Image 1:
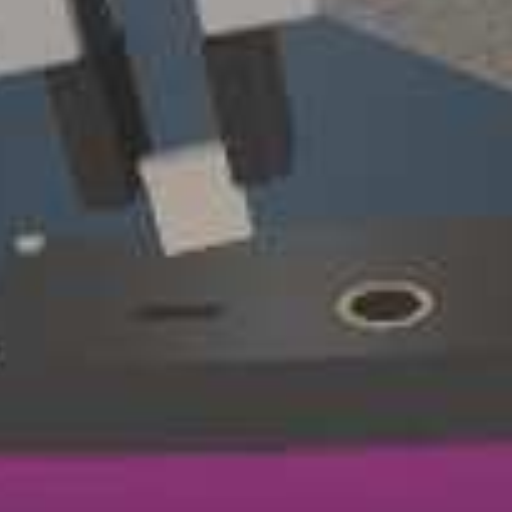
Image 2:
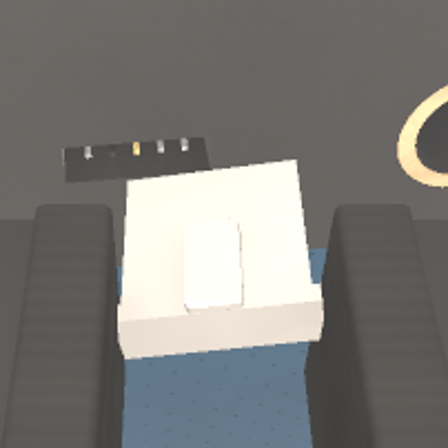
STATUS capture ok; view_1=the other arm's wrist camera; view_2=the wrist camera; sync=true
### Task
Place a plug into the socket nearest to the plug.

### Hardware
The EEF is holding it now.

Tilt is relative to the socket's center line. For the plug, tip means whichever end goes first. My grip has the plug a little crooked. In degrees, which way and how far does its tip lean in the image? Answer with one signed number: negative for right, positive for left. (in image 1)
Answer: -7°
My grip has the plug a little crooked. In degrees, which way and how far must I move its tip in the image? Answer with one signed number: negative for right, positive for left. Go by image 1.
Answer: 7°
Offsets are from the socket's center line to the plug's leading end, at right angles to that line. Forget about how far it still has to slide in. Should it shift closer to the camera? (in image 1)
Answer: Yes
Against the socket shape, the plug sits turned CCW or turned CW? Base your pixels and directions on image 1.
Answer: CCW
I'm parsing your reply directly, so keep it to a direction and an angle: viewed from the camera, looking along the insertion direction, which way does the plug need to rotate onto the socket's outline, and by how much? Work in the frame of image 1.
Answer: clockwise 10°
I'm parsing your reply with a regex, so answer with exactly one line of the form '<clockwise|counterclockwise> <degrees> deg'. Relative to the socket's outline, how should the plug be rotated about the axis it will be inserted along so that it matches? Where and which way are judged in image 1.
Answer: clockwise 10 deg
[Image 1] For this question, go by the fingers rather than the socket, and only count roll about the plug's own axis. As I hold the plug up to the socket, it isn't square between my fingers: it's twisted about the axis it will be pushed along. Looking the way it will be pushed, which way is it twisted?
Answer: Counterclockwise
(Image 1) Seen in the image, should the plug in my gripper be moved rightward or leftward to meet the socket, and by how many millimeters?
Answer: Leftward, 8.5 mm
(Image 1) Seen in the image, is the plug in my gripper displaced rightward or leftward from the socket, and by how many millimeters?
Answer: Rightward, 8.5 mm
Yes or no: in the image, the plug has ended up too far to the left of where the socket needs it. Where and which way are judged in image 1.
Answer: No
